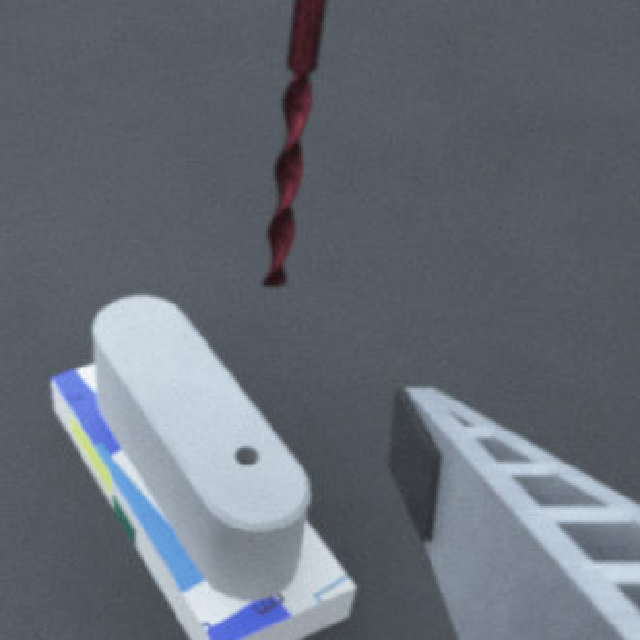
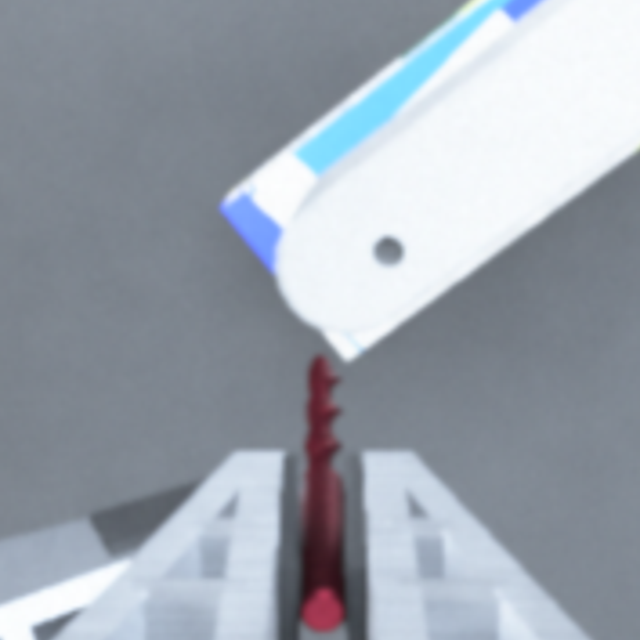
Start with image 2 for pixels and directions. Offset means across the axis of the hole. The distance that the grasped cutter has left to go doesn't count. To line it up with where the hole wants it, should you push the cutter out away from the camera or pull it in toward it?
Pull in

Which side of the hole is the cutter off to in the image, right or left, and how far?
Left, 2.7 mm

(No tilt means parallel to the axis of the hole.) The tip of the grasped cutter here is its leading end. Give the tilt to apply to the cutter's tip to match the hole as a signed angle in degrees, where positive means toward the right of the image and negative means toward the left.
+7°

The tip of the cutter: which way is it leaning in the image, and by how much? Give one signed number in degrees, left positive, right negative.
7°

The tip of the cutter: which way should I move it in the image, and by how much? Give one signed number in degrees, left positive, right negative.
-7°
